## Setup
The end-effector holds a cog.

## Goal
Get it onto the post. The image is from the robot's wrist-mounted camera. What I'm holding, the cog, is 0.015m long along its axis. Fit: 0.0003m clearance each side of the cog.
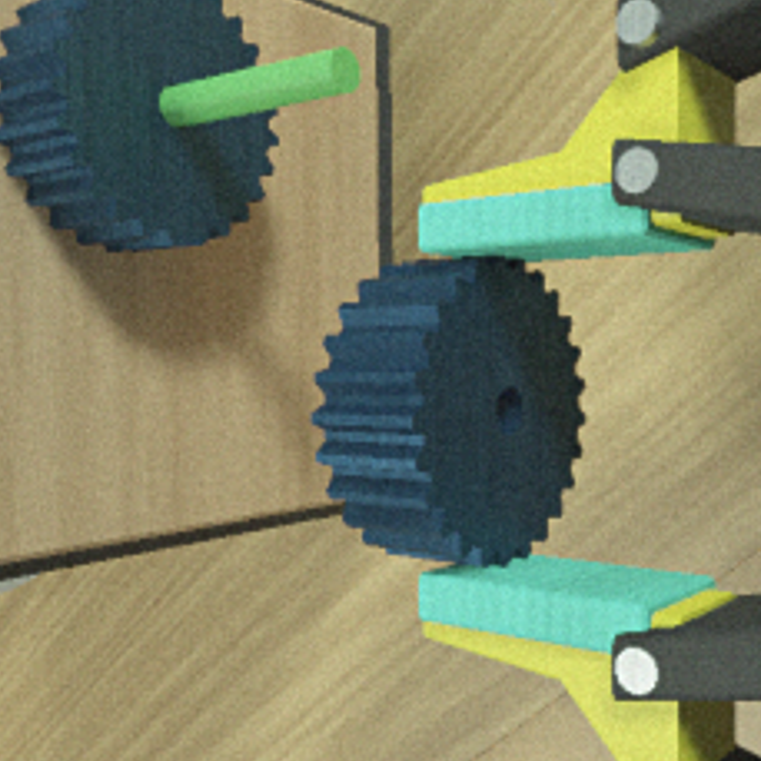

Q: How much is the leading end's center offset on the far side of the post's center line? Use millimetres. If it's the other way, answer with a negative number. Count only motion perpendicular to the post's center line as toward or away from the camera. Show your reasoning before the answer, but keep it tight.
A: Leading end at x=414, y=407, post at x=345, y=70
Gap along the axis ≈ 0.1 mm
Pushed straight on, it lands at x=413, y=407
Its miss has a component of 35.4 px away from the camera
Scale that way ≈ 5.19 px/mm
Offset = 35.4 / 5.19 = 6.8 mm
Final answer: +6.8
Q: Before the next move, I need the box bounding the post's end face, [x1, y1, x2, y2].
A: [330, 47, 360, 93]
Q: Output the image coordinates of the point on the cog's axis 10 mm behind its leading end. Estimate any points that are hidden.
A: x=477, y=409
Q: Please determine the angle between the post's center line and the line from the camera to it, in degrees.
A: 49
